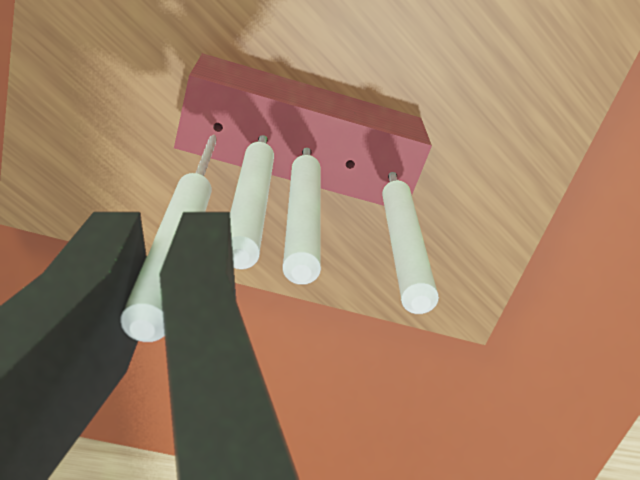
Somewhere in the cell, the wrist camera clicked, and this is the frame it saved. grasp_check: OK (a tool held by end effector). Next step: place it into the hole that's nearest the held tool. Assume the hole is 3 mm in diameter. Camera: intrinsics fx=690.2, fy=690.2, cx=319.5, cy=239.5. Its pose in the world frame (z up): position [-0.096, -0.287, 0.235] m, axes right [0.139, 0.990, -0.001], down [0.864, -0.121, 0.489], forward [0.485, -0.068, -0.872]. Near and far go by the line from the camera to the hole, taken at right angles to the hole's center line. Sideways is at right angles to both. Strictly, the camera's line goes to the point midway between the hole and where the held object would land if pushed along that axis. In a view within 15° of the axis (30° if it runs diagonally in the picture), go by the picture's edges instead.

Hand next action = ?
It's lined up and straight, so guide it straight in.
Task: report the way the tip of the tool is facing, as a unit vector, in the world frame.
[0.00, 0.00, -1.00]
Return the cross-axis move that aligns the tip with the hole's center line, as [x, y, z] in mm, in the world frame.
[0.0, 0.1, 0.0]
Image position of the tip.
(214, 135)
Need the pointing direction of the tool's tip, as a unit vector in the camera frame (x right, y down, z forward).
[0.00, -0.49, 0.87]
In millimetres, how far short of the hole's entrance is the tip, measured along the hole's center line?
6.6 mm
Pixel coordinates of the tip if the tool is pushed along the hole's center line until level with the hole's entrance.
(217, 127)
